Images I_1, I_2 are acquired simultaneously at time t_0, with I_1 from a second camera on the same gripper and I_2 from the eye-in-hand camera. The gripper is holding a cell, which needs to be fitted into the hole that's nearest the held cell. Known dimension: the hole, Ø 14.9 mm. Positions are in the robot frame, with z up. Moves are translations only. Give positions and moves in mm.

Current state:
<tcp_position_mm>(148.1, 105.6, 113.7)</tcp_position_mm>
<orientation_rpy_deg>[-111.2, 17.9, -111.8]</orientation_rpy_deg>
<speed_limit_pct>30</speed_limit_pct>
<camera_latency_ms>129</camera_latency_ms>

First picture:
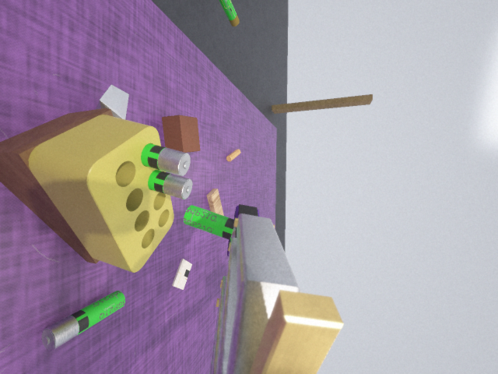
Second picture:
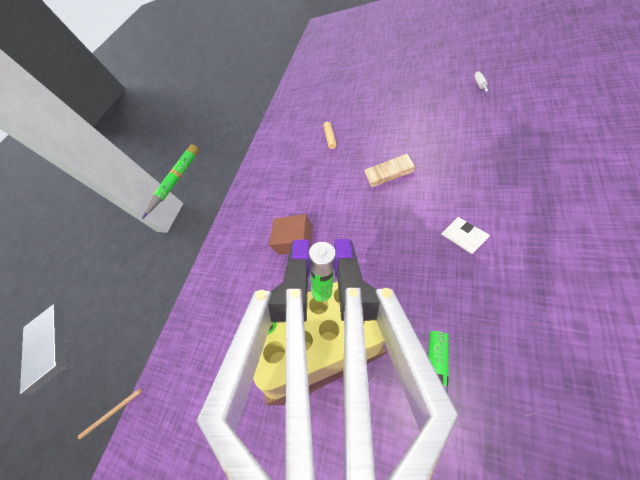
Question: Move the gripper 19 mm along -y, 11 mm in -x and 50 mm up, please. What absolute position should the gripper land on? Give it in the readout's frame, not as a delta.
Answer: (137.1, 86.6, 163.7)
